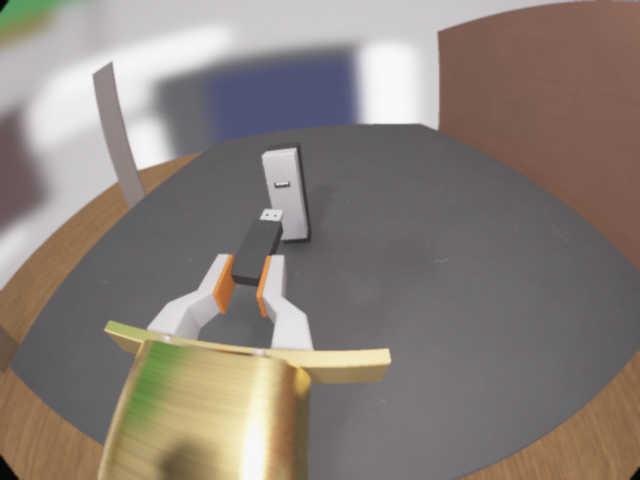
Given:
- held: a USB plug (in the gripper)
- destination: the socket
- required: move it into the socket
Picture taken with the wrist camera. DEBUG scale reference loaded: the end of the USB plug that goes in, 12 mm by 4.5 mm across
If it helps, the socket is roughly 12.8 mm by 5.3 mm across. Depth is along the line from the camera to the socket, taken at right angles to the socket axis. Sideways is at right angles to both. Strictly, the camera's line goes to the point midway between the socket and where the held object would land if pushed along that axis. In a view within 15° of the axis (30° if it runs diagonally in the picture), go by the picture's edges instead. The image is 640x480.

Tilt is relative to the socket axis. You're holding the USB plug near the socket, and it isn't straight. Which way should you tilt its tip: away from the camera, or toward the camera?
away
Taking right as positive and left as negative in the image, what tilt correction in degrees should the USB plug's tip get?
-3°
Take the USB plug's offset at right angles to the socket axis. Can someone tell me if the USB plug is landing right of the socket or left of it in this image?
It's landing right of it.
